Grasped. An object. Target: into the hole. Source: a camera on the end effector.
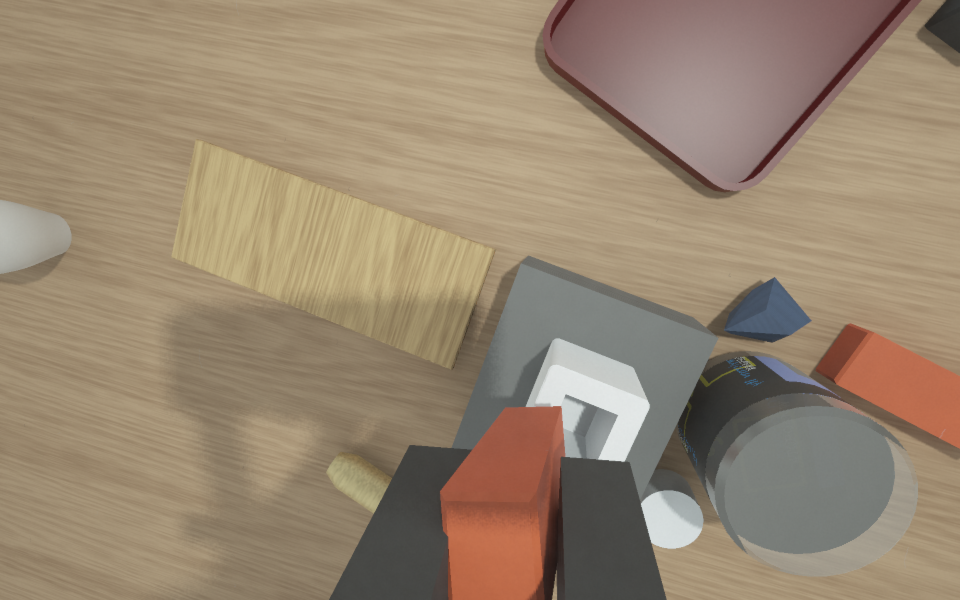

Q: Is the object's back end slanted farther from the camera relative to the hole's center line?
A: No
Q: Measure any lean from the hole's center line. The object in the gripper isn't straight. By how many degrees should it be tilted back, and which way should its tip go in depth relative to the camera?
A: 9°, tip toward the camera
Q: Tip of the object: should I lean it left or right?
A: Left.
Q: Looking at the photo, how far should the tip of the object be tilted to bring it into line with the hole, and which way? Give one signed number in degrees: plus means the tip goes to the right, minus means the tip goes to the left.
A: -3°
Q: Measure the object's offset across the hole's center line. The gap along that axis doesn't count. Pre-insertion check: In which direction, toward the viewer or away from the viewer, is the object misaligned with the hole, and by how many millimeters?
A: Toward the viewer, 1.4 mm
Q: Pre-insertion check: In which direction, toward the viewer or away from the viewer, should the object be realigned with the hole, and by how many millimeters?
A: Away from the viewer, 1.4 mm
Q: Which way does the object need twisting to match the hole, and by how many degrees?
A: Clockwise, 26°
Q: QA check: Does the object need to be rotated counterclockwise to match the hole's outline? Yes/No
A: No
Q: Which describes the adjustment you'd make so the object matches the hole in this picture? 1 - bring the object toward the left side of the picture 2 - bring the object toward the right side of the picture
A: 2
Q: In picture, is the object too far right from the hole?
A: No
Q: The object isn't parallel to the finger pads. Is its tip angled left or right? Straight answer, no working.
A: Right
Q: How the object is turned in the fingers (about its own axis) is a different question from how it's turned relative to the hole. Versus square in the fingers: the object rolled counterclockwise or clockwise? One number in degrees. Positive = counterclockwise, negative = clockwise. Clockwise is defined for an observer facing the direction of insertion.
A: +7
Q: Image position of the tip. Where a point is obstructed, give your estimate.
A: [536, 445]
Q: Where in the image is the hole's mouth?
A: [577, 437]
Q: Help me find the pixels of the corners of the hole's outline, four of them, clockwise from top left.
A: [565, 393], [618, 415], [588, 480], [538, 459]
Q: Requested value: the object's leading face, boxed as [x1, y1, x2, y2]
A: [510, 409, 563, 481]
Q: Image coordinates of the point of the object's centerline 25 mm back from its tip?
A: [523, 479]
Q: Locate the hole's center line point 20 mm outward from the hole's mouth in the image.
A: [579, 473]
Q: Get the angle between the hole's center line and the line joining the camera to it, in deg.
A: 25
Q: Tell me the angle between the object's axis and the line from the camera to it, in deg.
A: 18
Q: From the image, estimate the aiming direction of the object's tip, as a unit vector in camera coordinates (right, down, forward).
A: [0.22, -0.01, 0.97]
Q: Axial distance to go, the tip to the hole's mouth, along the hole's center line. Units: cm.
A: 0.98 cm
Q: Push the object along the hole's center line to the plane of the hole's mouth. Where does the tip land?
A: [538, 429]
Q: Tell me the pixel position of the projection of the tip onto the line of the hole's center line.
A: [578, 453]
